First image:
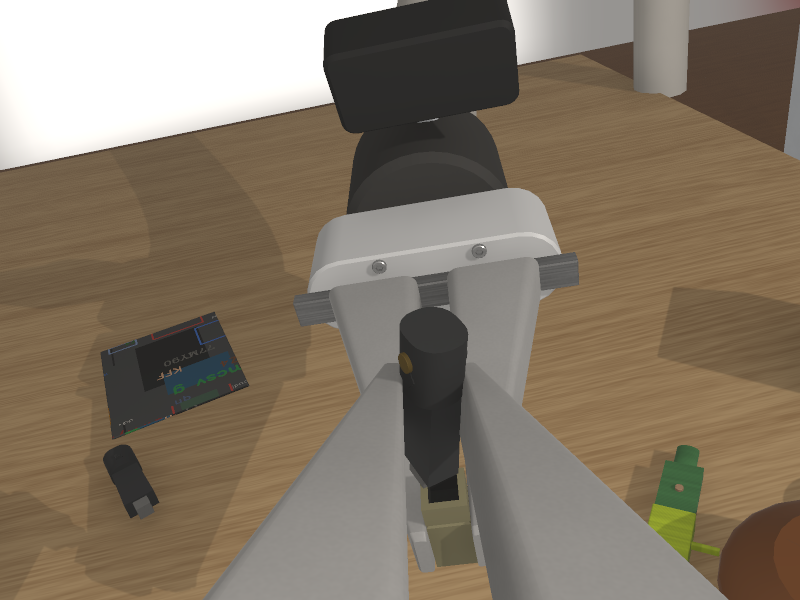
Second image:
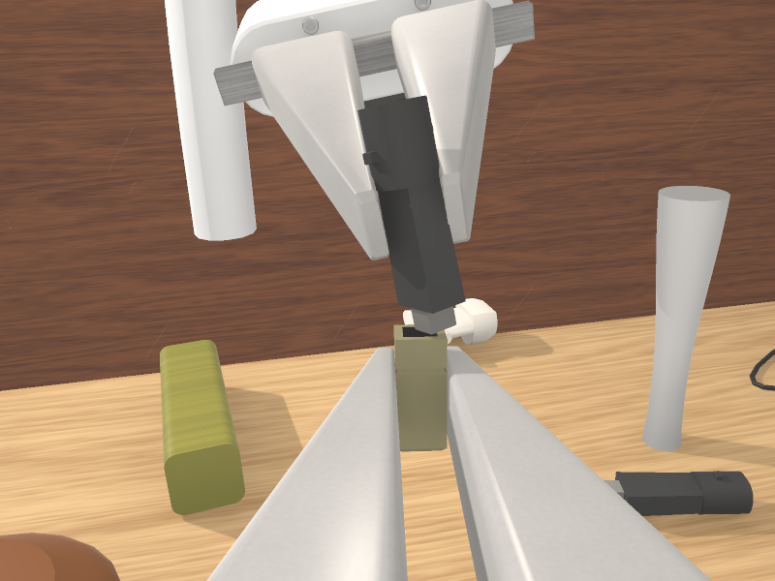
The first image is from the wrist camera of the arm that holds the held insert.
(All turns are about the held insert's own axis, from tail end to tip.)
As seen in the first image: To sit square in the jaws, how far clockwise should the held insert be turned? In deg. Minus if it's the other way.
29
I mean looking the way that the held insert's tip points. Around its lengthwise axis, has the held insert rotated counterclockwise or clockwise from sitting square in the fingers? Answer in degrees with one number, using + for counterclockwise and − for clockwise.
29
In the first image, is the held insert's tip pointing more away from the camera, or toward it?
away
